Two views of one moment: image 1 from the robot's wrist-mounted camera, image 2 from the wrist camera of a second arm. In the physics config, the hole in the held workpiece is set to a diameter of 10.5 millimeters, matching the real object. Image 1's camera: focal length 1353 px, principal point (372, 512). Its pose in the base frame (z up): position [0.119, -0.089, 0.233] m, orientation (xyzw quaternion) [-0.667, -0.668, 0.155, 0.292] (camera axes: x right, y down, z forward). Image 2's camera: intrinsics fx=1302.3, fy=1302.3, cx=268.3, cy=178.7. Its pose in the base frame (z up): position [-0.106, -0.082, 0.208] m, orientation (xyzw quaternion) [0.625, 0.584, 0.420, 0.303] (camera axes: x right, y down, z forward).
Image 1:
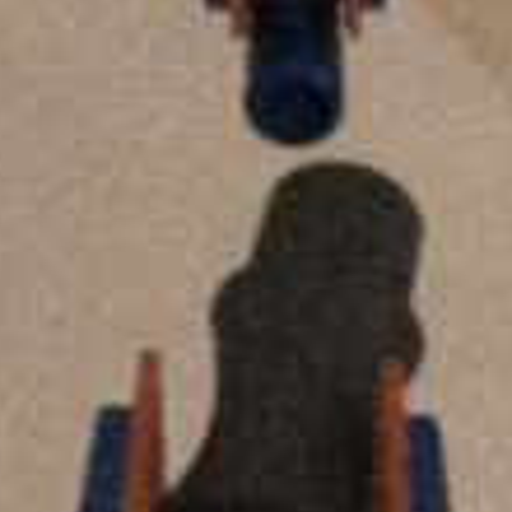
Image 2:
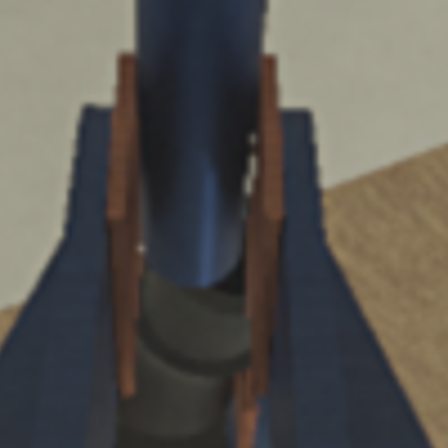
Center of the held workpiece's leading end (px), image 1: (344, 222)
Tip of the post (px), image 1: (293, 113)
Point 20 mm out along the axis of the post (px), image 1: (291, 250)
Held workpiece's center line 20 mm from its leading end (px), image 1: (306, 381)
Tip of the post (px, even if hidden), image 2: (191, 247)
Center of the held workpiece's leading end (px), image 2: (235, 249)
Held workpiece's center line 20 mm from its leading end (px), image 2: (197, 315)
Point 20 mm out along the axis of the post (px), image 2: (188, 330)
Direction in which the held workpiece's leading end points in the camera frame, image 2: [0.25, -0.44, -0.86]
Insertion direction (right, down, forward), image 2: [0.07, -0.51, -0.86]
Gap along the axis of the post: 10.0 mm
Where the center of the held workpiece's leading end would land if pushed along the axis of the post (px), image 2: (239, 204)
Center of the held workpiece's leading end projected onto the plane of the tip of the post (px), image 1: (343, 156)

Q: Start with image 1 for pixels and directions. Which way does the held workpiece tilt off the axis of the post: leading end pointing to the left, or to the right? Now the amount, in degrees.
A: 10.3° right

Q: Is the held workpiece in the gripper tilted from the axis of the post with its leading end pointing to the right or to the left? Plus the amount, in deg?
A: 10.3° right

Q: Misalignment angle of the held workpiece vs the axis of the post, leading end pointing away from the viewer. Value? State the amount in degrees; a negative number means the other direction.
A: -3.5

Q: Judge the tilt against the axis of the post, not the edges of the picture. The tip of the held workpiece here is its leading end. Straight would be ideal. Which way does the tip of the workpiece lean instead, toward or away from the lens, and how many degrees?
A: Toward the lens, 3.5°

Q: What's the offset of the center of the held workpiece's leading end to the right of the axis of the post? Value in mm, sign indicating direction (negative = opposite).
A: 4.8

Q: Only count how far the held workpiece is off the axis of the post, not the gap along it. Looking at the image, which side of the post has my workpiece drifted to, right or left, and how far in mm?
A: Right, 4.8 mm

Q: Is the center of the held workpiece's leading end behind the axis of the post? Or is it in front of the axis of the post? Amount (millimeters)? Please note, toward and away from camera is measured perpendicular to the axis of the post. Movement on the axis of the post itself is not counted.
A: 5.0 mm behind

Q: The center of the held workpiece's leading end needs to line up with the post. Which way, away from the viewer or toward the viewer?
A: Toward

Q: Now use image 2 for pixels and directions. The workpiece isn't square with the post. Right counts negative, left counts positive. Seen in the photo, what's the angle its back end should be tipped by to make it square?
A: -10.5°

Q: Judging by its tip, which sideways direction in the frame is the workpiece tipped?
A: Right
